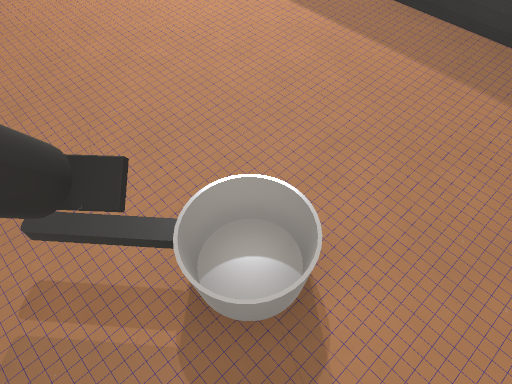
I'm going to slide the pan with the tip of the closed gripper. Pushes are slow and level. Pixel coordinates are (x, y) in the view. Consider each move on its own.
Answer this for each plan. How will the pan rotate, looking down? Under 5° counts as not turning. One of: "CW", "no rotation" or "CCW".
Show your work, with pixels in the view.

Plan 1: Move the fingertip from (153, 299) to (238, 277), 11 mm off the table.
Center of mass: (238, 251)
Looking along the push, its line passes 18 mm right of the center of mass.
Pushing on the right turns it counterclockwise.
Answer: CCW

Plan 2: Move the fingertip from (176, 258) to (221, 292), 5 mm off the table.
Center of mass: (238, 251)
Looking along the push, its line passes 33 mm right of the center of mass.
Pushing on the right turns it counterclockwise.
Answer: CCW

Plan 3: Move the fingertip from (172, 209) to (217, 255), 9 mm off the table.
Center of mass: (238, 251)
Looking along the push, its line passes 12 mm right of the center of mass.
Pushing on the right turns it counterclockwise.
Answer: CCW
